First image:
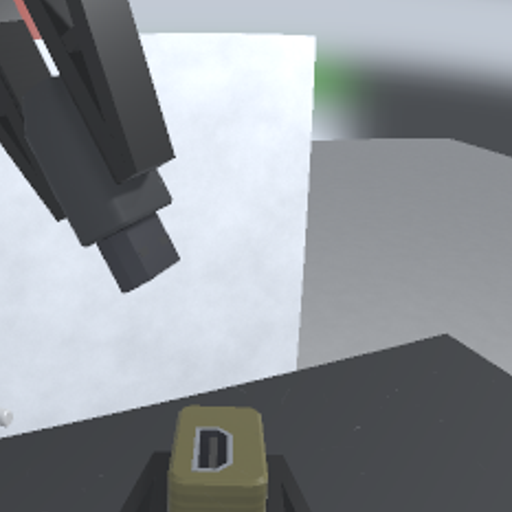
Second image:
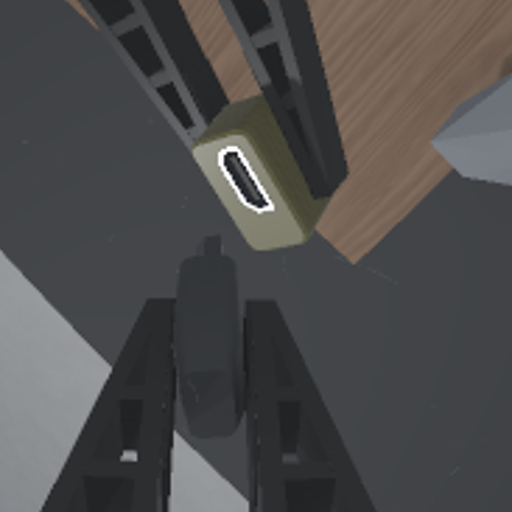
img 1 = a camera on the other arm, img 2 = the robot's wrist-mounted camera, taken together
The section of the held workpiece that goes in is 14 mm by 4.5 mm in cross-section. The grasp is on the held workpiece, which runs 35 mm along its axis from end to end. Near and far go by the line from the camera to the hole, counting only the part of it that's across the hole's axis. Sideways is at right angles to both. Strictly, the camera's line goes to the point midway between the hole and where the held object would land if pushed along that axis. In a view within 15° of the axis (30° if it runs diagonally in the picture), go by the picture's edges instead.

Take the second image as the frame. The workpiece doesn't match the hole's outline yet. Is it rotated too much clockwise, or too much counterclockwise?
It's rotated too much clockwise.
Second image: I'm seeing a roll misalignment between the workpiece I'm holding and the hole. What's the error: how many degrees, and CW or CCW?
26° CW
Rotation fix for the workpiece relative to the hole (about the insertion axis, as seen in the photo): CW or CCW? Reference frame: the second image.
CCW
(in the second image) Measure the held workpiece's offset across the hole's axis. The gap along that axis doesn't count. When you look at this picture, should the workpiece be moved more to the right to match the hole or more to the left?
left
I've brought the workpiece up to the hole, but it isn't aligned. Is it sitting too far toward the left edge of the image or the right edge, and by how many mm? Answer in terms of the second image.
The right edge, 5 mm
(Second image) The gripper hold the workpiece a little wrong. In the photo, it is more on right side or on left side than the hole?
Right side
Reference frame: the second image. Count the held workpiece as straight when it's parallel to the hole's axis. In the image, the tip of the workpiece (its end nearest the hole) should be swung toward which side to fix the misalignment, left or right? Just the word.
right
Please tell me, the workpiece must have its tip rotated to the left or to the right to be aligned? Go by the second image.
To the right.
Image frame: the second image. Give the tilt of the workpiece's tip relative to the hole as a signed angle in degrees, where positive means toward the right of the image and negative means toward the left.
-18°
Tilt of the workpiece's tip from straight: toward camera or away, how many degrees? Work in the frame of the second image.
Away, 23°
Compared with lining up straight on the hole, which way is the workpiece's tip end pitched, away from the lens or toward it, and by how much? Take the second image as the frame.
Away from the lens, 23°
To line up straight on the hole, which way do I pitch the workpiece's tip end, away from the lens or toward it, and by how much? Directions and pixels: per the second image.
Toward the lens, 23°
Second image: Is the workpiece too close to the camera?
Yes.
